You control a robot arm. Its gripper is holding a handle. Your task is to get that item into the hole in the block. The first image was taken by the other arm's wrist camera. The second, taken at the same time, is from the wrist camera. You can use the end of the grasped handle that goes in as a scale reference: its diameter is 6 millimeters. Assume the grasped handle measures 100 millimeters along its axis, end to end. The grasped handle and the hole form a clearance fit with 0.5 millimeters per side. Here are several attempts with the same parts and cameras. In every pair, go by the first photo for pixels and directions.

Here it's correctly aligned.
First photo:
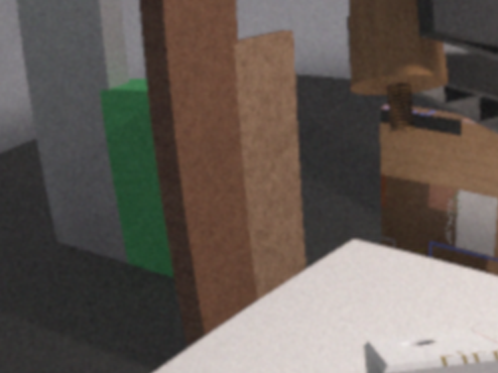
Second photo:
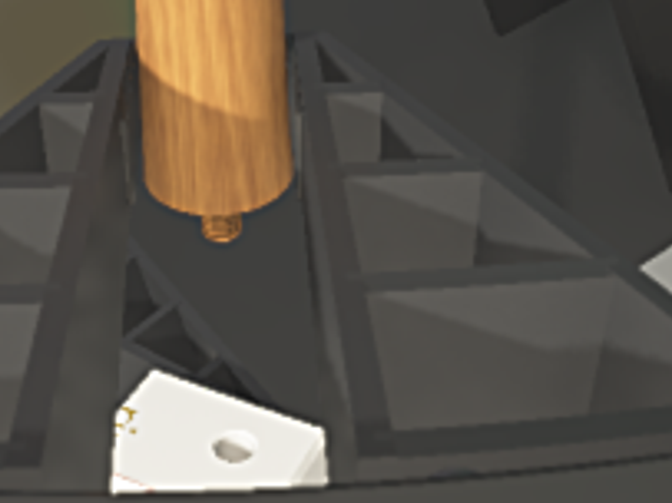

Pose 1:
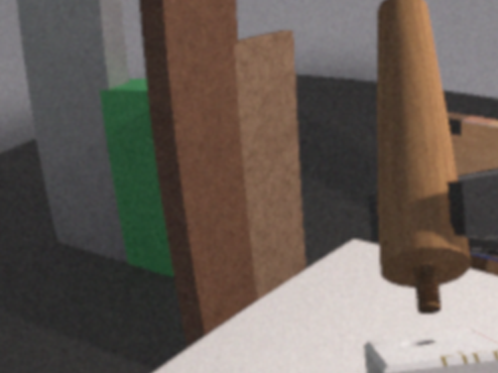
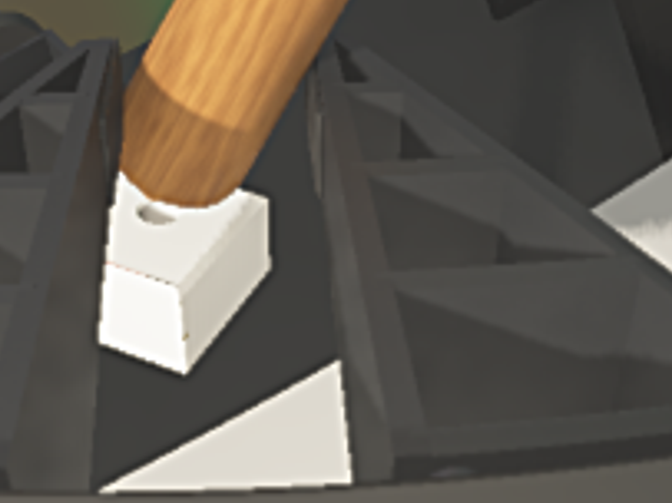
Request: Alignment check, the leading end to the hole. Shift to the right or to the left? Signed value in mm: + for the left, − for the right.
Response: 3.0
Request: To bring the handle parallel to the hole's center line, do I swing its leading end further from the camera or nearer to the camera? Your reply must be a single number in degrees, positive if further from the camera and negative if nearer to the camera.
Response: 30
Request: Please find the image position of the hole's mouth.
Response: [418, 342]
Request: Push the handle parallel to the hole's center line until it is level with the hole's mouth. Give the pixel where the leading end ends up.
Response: [431, 340]
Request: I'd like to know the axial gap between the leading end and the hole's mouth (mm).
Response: 7.1

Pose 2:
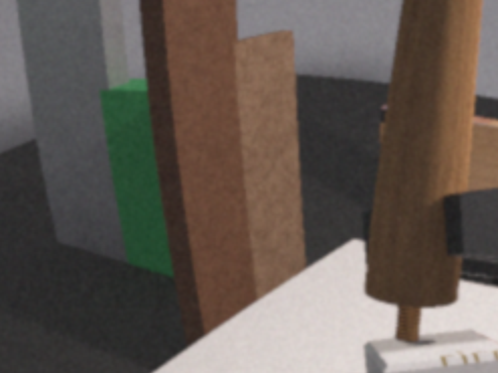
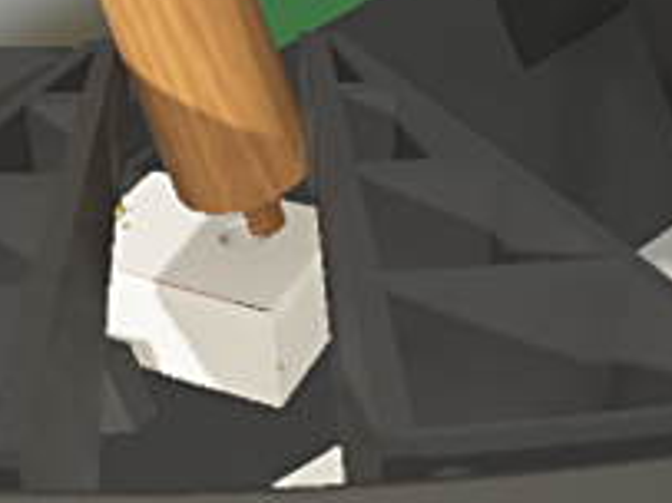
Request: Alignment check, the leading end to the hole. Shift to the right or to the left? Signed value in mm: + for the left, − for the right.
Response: -2.7
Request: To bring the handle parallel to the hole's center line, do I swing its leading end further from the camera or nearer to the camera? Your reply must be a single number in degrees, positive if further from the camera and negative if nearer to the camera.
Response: -11
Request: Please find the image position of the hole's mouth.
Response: [418, 342]
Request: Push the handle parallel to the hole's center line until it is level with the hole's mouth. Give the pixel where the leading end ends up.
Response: [407, 342]
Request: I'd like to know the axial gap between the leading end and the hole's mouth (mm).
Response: 0.8

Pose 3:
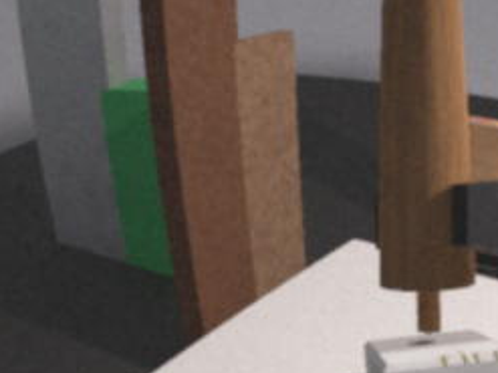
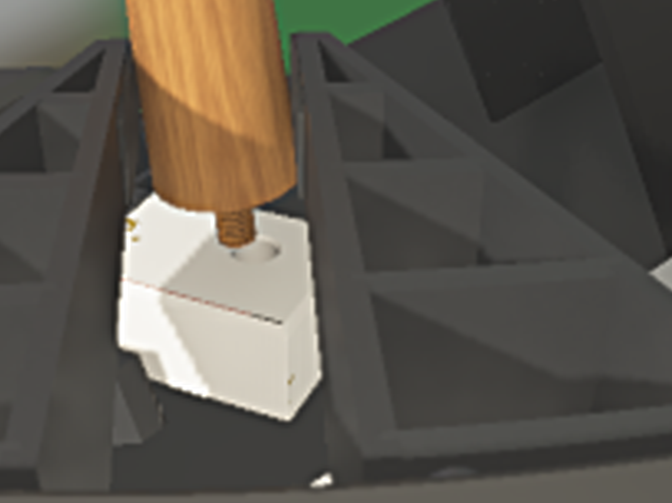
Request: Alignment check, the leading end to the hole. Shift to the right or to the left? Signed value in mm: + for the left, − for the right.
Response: 2.6
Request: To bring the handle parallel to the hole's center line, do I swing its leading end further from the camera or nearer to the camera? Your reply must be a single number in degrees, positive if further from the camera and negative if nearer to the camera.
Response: -5
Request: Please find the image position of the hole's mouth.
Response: [418, 342]
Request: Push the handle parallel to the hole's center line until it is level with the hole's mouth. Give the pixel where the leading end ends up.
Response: [430, 342]
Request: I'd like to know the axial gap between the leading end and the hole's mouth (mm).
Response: 2.8
